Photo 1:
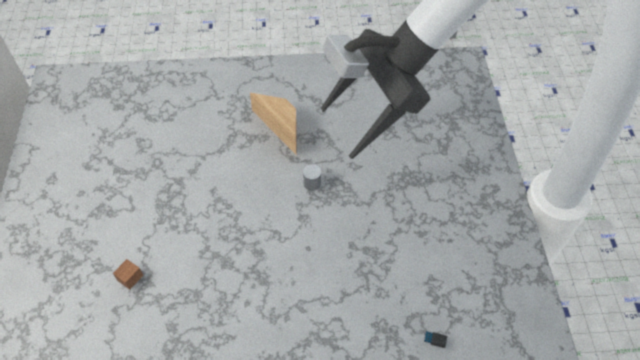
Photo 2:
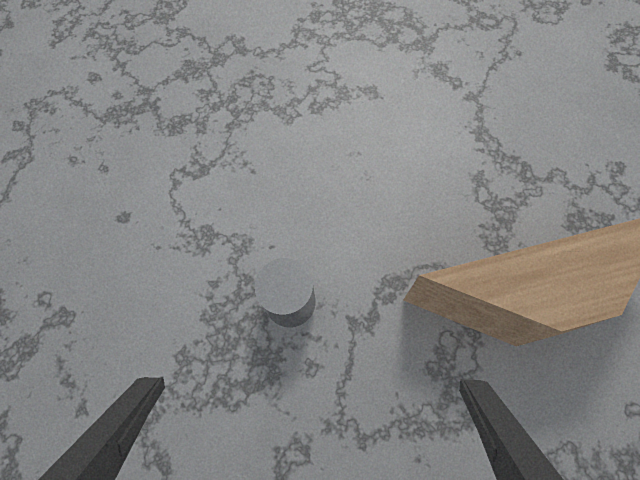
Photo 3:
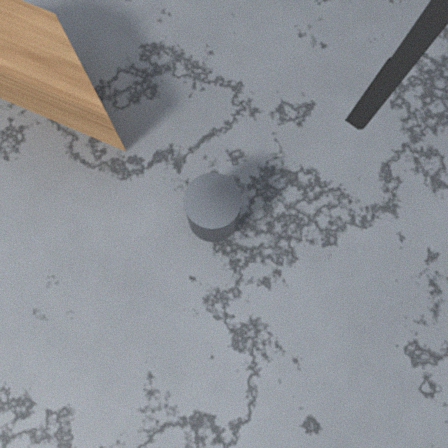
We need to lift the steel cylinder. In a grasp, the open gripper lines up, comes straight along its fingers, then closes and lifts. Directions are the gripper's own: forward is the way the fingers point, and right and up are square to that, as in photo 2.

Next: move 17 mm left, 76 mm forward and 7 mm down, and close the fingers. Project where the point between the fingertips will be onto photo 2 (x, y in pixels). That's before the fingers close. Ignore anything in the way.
(284, 296)

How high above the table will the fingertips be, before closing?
20 mm

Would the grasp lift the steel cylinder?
Yes

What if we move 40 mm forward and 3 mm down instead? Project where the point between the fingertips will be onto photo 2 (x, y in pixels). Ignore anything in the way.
(315, 325)
